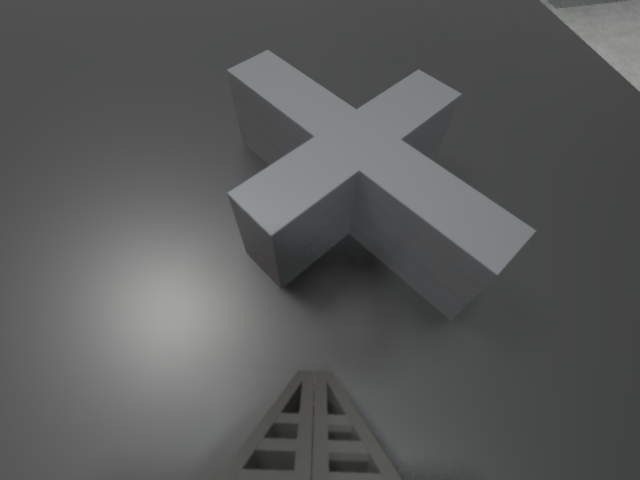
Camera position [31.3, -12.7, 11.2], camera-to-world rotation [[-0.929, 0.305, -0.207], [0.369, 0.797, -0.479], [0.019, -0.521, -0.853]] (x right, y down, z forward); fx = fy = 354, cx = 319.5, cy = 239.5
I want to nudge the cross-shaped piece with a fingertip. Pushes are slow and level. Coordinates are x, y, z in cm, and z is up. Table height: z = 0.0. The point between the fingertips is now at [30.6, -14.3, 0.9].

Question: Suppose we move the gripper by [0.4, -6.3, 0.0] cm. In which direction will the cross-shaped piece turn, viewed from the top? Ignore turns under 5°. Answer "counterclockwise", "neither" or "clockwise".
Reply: clockwise

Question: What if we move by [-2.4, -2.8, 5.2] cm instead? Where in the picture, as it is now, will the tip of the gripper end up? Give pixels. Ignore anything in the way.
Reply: [377, 151]
